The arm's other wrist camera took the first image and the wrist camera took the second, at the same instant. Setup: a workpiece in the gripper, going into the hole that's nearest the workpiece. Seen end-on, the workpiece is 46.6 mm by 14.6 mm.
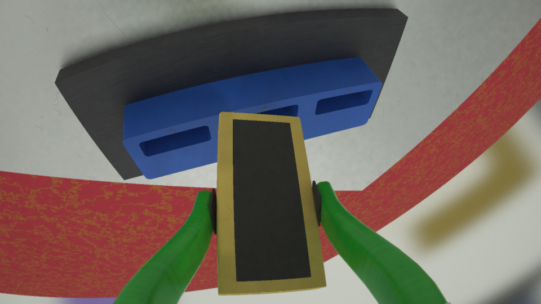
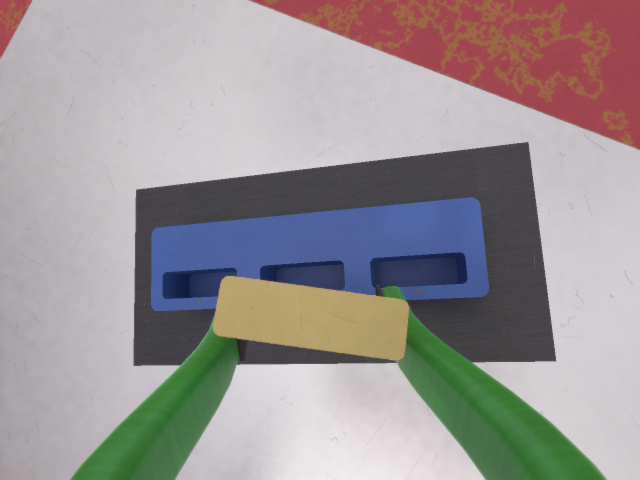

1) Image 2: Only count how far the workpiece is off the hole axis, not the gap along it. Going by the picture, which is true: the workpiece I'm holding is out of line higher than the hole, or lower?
lower
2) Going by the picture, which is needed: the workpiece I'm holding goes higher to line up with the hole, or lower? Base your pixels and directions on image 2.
higher
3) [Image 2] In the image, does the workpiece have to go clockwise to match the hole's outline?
No.
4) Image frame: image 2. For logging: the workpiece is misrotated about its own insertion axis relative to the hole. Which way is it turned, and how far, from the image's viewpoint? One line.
clockwise 10 degrees
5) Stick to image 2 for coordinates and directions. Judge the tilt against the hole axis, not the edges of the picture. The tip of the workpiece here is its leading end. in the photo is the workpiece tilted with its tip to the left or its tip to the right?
left
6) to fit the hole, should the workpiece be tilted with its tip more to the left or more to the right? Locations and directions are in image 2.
right
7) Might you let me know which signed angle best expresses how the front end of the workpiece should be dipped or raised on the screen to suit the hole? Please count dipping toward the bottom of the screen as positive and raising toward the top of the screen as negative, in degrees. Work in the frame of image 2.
-3°
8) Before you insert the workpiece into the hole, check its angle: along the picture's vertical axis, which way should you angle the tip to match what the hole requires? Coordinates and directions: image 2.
Up
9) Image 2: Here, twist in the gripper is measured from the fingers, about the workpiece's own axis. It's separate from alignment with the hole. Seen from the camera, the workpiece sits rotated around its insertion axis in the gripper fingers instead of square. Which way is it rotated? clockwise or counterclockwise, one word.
clockwise
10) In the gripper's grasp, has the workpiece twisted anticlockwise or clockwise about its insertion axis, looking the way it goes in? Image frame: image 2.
Clockwise
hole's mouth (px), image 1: (265,119)
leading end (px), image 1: (259,122)
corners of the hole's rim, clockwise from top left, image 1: (229,119), (298,103), (296,119), (231,135)
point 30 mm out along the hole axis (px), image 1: (279,154)
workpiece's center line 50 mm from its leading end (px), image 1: (265,203)
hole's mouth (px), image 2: (301,277)
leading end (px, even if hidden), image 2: (311,314)
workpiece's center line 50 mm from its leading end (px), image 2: (311,315)
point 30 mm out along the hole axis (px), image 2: (285,275)
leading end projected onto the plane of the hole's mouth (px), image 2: (318,312)
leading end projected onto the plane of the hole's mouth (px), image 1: (251,102)
